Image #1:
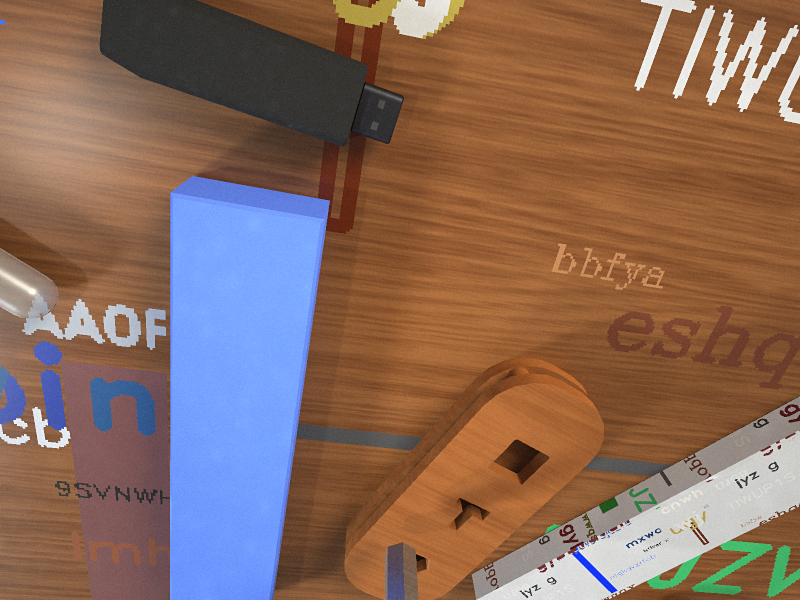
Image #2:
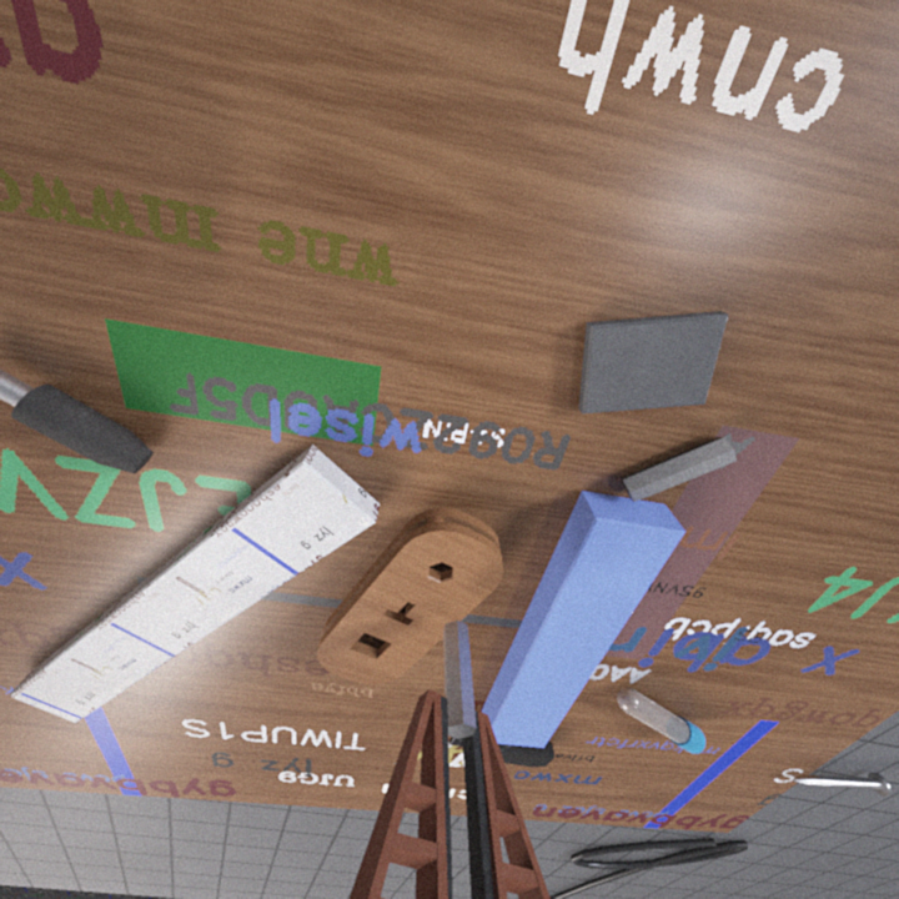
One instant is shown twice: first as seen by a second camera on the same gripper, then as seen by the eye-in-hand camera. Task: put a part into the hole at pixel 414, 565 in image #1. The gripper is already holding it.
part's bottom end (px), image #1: x=400, y=553
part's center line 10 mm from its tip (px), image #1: x=401, y=594
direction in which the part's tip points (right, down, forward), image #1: [-0.02, -0.42, 0.91]
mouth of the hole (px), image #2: x=441, y=572
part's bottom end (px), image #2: x=455, y=628
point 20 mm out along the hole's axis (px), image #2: x=440, y=636
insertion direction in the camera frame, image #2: [-0.01, -0.50, 0.87]
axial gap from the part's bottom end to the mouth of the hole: 7.4 mm
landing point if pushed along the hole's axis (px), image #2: x=454, y=606
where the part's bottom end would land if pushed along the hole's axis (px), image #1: x=398, y=526
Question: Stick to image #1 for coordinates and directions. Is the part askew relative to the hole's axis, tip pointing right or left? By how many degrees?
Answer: right, 1°
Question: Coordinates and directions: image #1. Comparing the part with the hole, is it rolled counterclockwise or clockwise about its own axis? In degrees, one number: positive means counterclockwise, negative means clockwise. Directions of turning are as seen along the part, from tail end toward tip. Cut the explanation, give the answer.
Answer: -4
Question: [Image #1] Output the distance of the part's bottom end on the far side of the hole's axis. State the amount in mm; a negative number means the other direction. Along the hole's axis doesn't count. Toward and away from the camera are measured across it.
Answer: -14.8
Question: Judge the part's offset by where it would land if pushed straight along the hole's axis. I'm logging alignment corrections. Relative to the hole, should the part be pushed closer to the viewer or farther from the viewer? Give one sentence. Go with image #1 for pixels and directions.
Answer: It should be pushed farther from the viewer.
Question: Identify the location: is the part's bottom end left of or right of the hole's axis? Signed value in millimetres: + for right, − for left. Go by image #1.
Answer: -3.3
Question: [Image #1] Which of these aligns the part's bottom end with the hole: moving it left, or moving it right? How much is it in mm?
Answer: right, 3.3 mm
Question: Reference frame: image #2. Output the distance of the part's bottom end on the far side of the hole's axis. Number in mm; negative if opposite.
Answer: 14.6
